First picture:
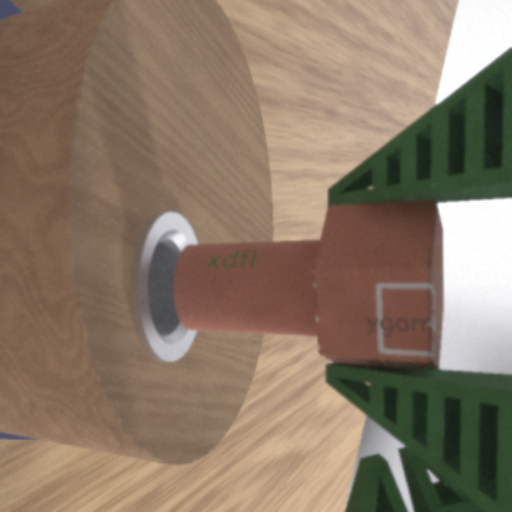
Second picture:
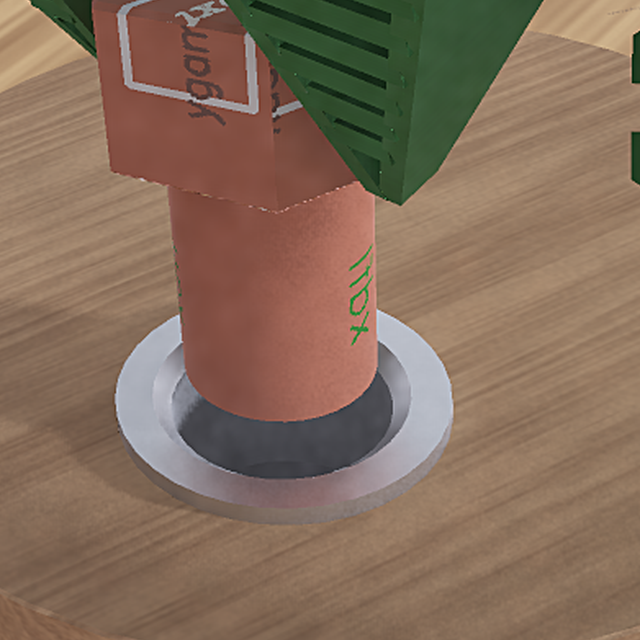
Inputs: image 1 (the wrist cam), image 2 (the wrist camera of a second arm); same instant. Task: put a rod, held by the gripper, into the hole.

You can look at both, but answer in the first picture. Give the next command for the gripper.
It's lined up and straight, so slide it straight in.
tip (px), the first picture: x=191, y=287
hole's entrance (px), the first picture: x=174, y=287
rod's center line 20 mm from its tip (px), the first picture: x=294, y=287
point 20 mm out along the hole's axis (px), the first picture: x=272, y=287
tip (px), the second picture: x=279, y=358
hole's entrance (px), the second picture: x=279, y=390
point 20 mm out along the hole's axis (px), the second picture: x=267, y=218
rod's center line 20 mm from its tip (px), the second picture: x=269, y=180
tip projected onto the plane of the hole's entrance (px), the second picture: x=281, y=389
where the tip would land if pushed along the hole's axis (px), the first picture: x=174, y=287
